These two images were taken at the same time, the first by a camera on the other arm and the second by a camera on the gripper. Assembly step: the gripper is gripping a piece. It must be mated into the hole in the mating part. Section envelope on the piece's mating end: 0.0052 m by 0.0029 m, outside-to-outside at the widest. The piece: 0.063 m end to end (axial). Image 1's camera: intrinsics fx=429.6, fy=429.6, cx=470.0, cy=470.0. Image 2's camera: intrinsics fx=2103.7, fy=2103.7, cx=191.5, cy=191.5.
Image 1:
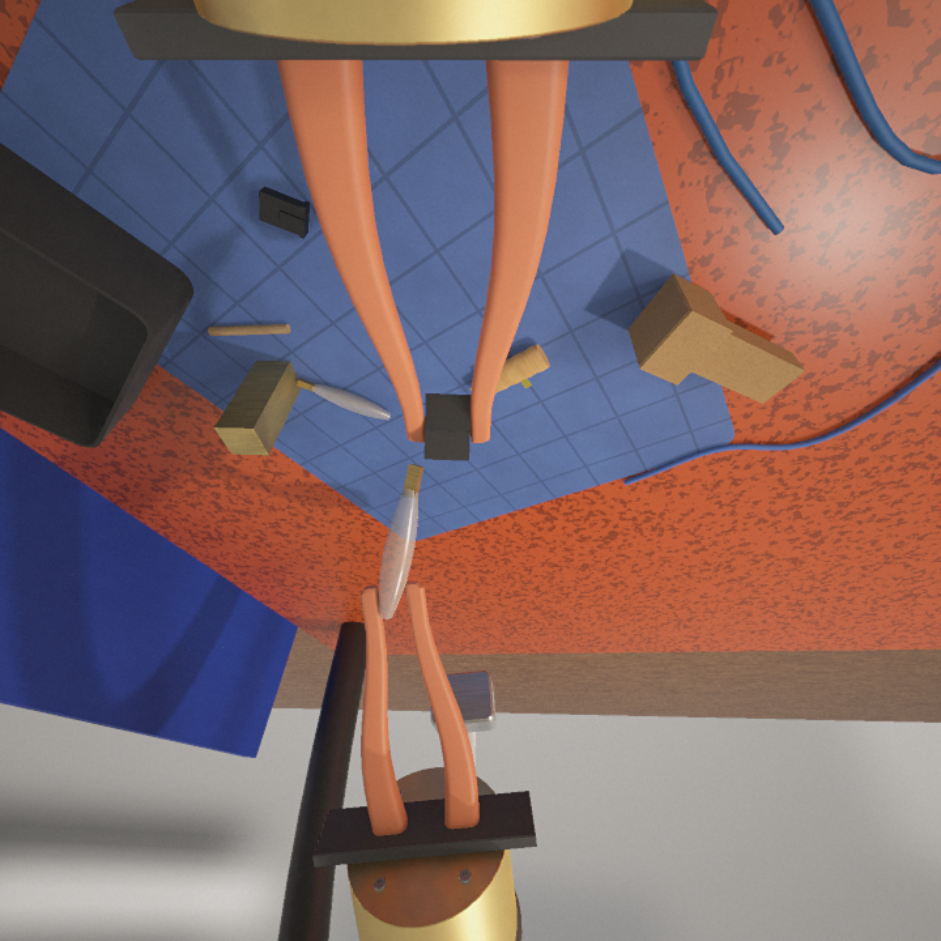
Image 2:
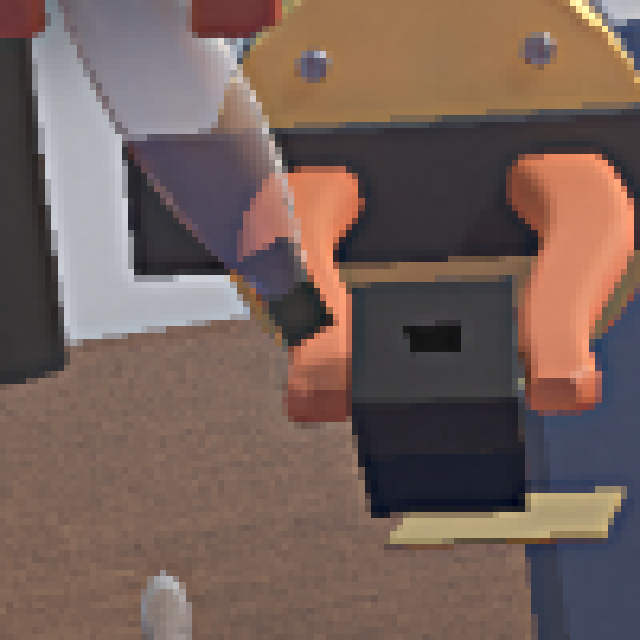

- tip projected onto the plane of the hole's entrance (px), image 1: (416,457)
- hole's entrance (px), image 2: (431,338)
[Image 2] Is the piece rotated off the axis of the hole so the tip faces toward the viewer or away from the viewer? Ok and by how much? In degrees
toward, 2°
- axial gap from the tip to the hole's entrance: 3.2 mm
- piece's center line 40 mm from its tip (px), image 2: (167,80)
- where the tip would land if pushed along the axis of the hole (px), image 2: (312,343)
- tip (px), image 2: (308,326)
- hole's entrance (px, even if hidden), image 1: (447,458)
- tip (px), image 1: (416,465)
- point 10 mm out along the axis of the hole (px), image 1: (446,483)
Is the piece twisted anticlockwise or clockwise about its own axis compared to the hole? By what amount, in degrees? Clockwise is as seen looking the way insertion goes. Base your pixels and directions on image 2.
Can't tell exactly from this view: probably between 5° anticlockwise and 38° anticlockwise. I'd look again from closer, or from another side.
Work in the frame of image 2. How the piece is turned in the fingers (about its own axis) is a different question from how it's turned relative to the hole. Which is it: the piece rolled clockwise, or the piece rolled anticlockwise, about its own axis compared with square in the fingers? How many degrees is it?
Unclear from this view: somewhere between 10° anticlockwise and 43° anticlockwise. I'd look again from closer, or from another side.
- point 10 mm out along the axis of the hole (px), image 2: (424,283)
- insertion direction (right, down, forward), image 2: [0.16, 0.58, 0.80]
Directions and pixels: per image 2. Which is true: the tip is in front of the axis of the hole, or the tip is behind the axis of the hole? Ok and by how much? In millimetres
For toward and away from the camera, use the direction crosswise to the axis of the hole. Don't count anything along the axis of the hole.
behind, 1.8 mm
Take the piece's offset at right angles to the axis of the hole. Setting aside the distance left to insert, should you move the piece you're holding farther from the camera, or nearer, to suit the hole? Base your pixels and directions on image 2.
Nearer
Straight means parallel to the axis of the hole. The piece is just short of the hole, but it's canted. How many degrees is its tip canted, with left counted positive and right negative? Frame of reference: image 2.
-10°
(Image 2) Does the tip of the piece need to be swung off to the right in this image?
No.
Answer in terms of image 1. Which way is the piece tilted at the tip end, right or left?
Right
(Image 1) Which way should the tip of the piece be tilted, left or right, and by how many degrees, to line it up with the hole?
Left, 10 degrees
